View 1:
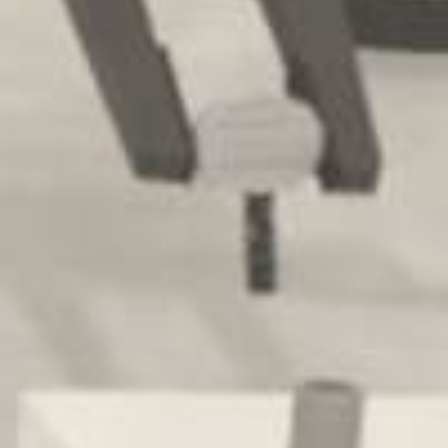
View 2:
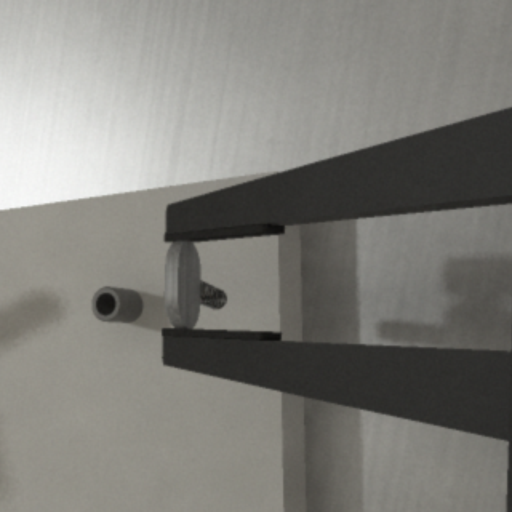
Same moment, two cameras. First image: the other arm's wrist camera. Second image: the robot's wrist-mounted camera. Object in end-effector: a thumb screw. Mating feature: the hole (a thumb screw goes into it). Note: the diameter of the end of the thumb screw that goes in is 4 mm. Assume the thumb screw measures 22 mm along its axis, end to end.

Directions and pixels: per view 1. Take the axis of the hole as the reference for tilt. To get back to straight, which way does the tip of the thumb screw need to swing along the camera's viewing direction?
Away from the camera
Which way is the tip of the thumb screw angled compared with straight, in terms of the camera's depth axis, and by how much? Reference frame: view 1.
Toward the camera, 2°
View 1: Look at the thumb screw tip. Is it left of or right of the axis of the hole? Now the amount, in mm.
left, 8 mm
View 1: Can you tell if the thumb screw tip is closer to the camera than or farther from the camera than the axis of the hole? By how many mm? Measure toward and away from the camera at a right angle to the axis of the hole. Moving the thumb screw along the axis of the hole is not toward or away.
farther, 25 mm
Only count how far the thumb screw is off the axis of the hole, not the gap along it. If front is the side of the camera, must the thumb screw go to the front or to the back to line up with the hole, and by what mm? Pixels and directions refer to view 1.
To the front, 25 mm.
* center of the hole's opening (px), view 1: (329, 386)
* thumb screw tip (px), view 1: (261, 294)
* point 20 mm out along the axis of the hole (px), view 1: (346, 191)
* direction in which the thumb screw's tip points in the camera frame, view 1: [0.04, 1.00, 0.06]
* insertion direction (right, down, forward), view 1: [-0.07, 0.99, 0.10]
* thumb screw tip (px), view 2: (217, 299)
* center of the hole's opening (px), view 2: (105, 304)
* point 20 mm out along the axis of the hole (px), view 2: (51, 299)
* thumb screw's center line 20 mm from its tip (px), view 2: (175, 281)
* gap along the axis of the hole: 4 mm
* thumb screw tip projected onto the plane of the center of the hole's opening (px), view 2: (225, 300)
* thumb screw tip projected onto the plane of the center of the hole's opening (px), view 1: (258, 328)
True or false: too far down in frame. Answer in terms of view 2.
False
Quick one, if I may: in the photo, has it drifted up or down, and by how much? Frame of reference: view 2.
Up, 3 mm
